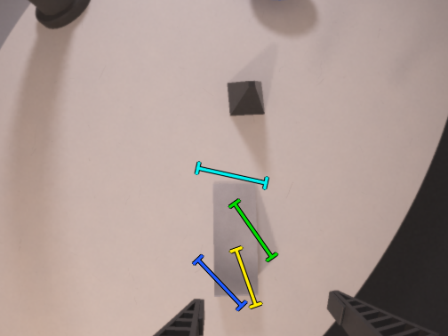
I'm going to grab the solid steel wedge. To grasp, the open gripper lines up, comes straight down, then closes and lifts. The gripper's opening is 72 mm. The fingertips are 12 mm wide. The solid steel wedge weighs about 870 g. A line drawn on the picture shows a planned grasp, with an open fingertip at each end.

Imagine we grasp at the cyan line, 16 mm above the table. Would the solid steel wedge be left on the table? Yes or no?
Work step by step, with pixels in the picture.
Open fingertips: (197, 168) and (265, 183)
Way in: clear.
Between the pads: nothing. They close 12 mm short of it.
Answer: Yes
